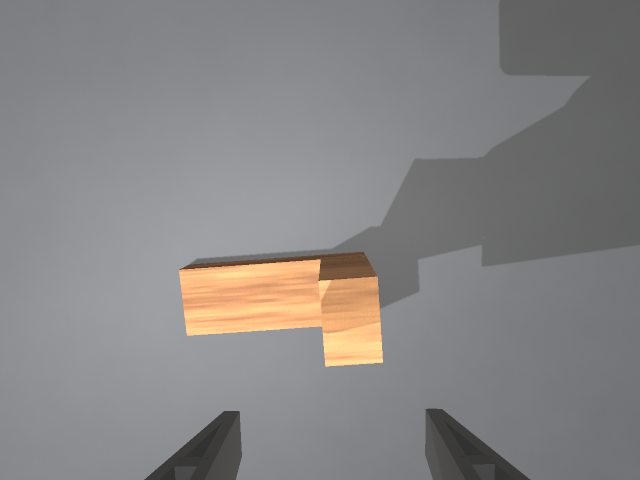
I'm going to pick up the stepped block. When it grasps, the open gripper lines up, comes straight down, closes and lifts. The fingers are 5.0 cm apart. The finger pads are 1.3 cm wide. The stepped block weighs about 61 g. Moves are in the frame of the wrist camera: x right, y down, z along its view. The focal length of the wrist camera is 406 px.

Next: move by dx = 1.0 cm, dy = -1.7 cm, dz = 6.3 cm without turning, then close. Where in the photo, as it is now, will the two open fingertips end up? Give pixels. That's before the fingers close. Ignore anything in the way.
(294, 323) and (411, 321)

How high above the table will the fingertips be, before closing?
6.1 cm

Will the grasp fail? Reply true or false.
false

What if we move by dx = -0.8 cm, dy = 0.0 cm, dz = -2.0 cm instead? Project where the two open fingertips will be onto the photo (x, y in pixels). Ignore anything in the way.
(187, 475) and (412, 474)

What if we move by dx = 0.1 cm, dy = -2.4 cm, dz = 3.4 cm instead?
(261, 319) and (401, 317)
